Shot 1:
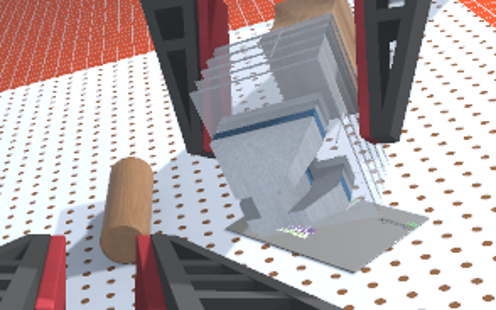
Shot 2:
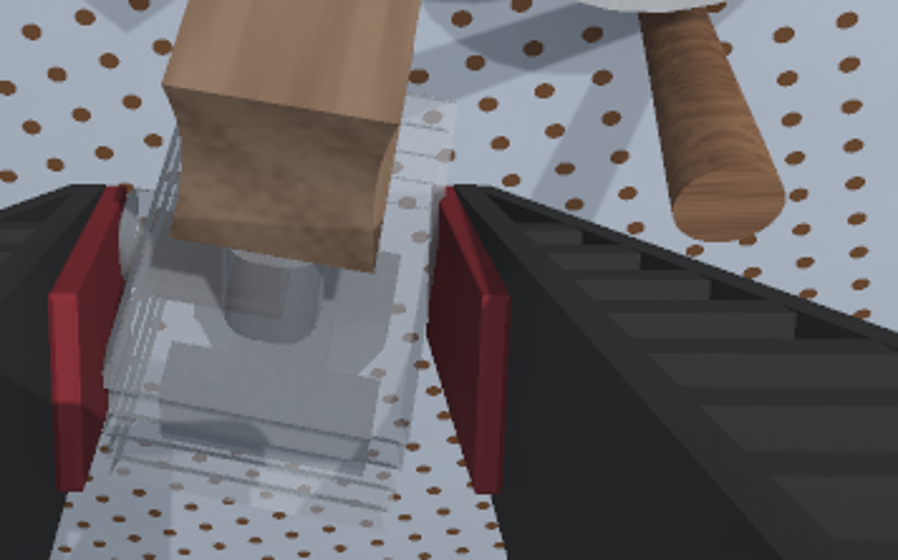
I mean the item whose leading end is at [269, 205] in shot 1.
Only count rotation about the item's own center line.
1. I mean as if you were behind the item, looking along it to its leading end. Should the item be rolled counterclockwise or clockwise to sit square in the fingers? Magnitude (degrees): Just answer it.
Counterclockwise, 11°
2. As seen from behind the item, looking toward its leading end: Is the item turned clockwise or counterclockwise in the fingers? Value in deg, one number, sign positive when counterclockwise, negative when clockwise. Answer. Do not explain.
-11
